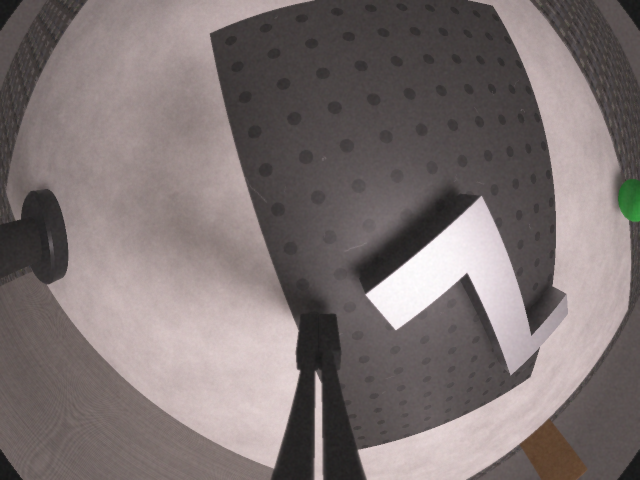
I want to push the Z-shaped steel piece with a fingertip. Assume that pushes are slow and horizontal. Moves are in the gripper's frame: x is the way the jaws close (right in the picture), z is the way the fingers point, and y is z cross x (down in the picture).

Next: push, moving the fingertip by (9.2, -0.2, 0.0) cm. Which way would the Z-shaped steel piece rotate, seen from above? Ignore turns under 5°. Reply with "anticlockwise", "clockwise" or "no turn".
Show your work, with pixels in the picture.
The push goes from (318, 323) to (466, 309).
In the picture, it goes mostly right.
The center of mass is at (498, 304).
The push's line passes through the center of mass.
Pushing right, through the center of mass, slides it with almost no turn.
Answer: no turn

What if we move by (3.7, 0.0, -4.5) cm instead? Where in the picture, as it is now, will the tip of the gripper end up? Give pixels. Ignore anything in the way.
(410, 376)

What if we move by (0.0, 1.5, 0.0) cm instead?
(318, 344)

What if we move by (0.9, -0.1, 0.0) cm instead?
(334, 320)

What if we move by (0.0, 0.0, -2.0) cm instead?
(318, 345)

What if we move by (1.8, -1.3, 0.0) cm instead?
(352, 302)
